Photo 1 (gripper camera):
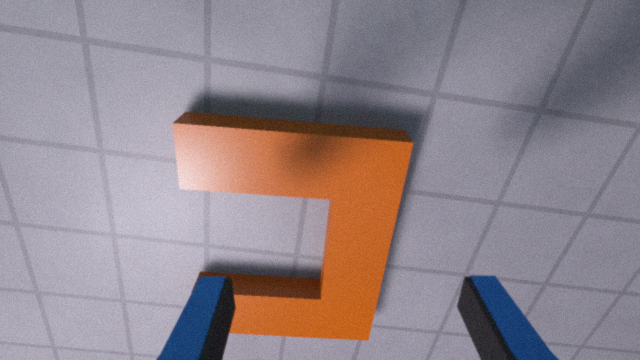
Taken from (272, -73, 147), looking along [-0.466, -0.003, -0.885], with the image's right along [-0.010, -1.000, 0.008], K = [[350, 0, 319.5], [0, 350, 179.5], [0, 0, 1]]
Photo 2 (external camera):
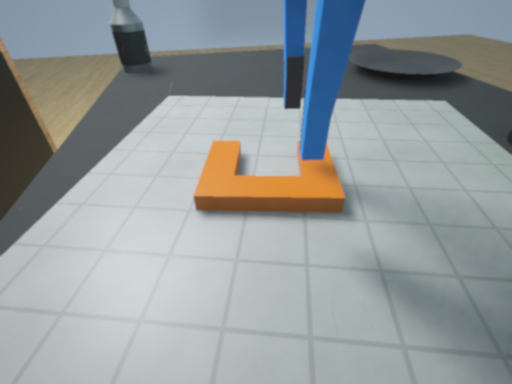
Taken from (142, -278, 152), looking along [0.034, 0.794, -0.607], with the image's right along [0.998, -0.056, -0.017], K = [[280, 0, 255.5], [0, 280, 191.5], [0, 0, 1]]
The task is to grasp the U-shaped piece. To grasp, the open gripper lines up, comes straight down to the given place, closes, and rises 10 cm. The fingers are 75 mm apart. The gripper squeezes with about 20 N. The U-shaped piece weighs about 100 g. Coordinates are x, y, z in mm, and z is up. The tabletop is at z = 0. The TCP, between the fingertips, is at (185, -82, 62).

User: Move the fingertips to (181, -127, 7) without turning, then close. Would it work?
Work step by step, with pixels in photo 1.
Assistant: Open fingertips: (352, 210) and (509, 210)
Their height above the table: 7 mm
Way in: a finger hits the U-shaped piece at (350, 231).
Answer: No.

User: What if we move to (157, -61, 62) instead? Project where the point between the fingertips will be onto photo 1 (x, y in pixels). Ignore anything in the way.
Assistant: (288, 349)

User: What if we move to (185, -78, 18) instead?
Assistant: (329, 217)

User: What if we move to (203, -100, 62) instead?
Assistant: (408, 247)
